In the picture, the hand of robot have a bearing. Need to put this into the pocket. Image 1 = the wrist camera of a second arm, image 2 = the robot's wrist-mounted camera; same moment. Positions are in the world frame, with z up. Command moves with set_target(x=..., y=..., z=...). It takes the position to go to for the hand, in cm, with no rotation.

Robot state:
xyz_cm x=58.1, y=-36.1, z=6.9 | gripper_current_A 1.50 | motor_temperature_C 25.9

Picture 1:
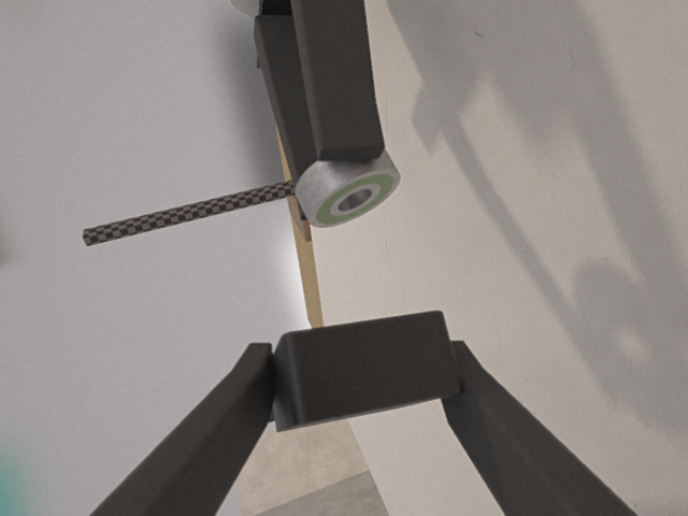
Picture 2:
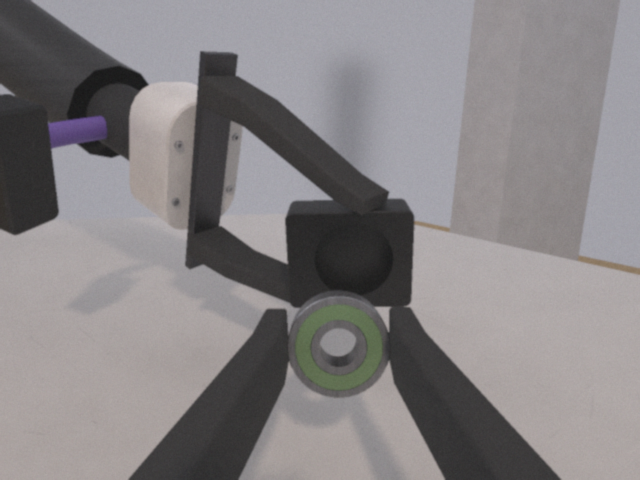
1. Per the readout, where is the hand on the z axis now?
6.9
